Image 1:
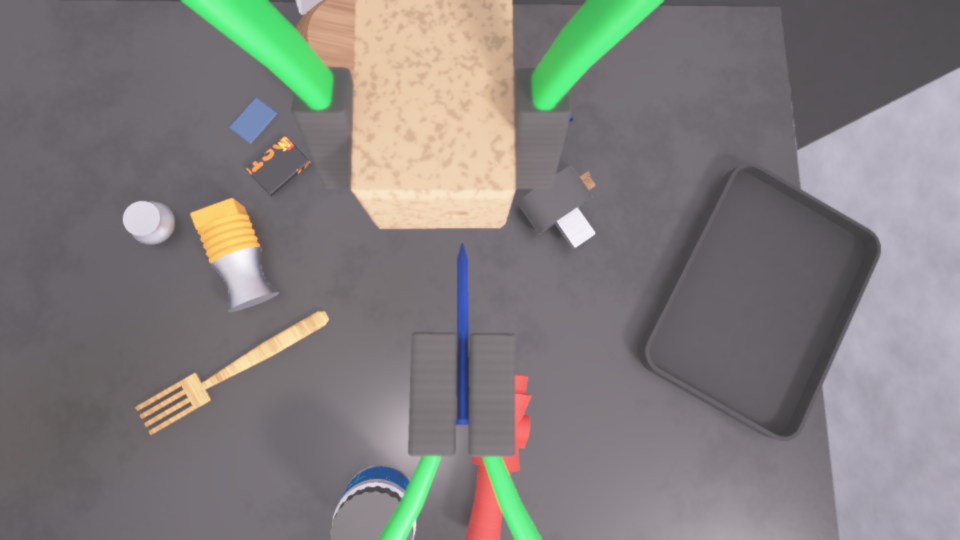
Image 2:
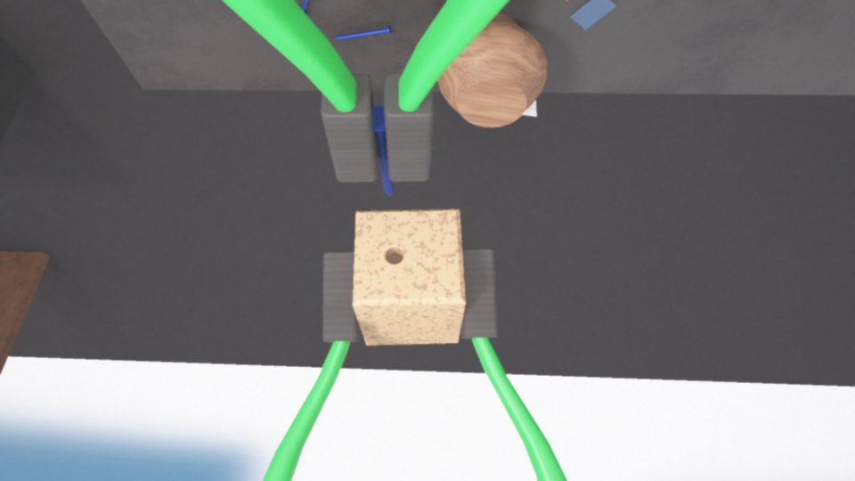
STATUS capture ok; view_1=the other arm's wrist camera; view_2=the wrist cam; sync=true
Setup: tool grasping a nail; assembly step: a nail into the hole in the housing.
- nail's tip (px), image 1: (462, 243)
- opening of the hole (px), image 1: (455, 214)
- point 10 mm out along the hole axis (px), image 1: (456, 259)
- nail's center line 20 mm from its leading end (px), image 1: (462, 322)
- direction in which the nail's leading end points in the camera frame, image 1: [-0.01, -0.96, 0.27]
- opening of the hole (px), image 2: (394, 255)
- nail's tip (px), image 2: (389, 196)
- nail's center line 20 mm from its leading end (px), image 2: (385, 165)
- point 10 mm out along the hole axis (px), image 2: (392, 239)
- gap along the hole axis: 3.0 mm
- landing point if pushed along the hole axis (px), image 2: (390, 201)
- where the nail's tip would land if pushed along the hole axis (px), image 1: (462, 231)

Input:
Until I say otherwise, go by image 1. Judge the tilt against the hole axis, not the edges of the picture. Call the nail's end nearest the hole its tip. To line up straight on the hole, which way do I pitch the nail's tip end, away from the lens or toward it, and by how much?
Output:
Toward the lens, 7.6°

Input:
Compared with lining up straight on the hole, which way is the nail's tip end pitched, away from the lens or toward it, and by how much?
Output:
Away from the lens, 7.6°

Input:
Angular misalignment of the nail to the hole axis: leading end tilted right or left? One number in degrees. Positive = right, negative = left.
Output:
0.0

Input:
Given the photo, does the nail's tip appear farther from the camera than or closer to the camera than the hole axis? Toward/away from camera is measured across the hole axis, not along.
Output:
farther

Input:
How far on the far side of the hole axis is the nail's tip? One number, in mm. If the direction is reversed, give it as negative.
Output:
+18.3
